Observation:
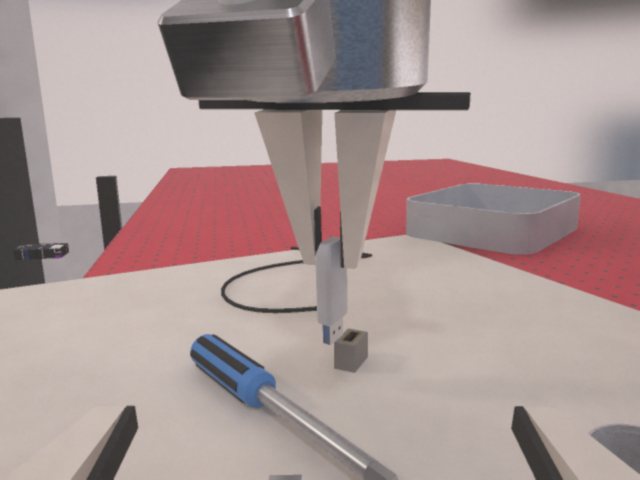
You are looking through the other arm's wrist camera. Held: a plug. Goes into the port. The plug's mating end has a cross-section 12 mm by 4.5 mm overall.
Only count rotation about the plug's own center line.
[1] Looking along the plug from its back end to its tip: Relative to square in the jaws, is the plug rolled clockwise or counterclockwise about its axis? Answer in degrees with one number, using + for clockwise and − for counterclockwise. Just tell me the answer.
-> +16.6

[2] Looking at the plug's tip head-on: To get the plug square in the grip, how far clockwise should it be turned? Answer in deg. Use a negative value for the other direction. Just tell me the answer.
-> +16.6
